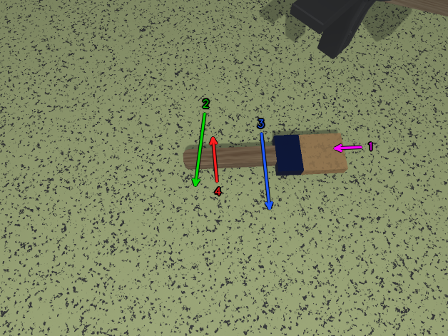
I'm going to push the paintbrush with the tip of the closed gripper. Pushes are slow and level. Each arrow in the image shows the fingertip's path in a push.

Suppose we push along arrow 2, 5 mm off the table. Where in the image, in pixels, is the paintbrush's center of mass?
(276, 155)

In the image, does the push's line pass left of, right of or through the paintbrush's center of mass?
Left of it

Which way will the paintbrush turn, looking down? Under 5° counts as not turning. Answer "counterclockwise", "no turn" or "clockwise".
counterclockwise
